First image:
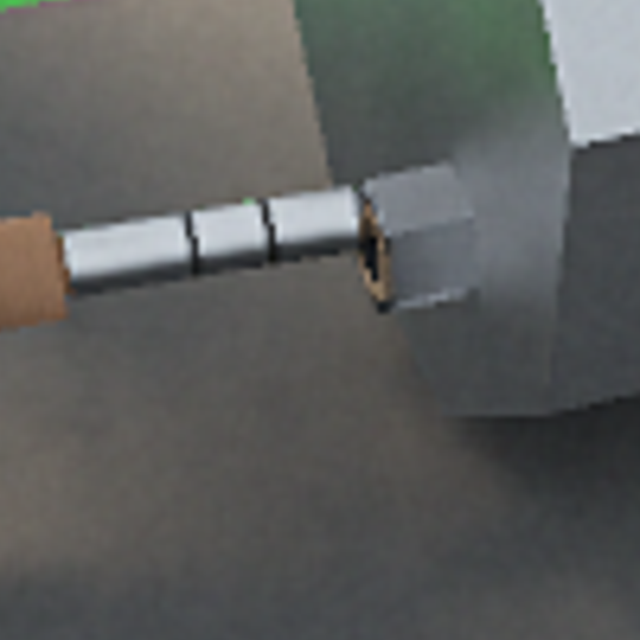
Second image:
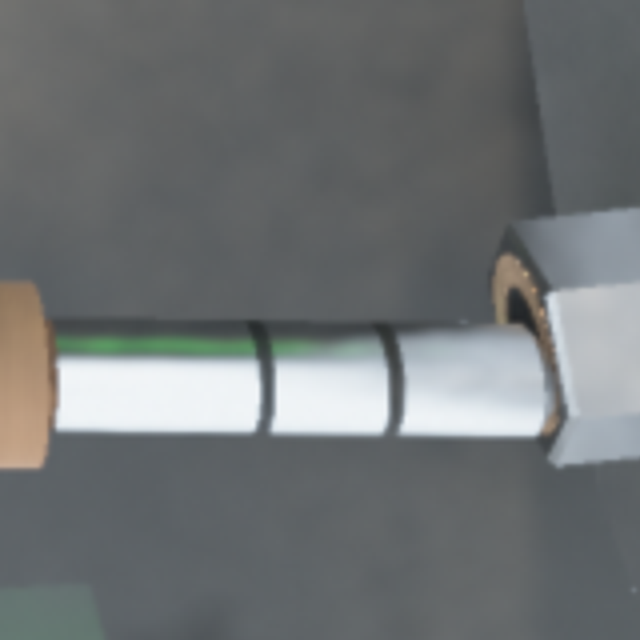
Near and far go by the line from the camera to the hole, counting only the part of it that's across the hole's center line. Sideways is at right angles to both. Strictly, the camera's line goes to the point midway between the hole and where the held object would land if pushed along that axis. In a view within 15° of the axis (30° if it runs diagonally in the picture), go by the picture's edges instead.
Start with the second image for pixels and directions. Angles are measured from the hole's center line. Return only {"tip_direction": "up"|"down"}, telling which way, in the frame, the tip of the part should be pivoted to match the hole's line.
{"tip_direction": "up"}
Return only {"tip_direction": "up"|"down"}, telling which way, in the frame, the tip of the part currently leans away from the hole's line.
{"tip_direction": "down"}
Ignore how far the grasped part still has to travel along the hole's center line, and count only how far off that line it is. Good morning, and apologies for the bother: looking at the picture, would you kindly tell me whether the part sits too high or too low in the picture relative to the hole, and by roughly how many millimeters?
Too low, by 2 mm
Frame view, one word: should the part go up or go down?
up
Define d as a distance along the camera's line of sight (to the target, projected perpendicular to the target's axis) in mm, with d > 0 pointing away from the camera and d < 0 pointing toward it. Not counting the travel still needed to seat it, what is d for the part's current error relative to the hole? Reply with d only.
-3
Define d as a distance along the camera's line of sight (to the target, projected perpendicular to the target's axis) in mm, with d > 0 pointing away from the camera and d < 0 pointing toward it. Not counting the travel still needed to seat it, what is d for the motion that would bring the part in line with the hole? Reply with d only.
3
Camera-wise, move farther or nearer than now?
Farther
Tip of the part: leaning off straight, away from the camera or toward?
Away
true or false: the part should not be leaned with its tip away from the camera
true
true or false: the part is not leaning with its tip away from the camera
false
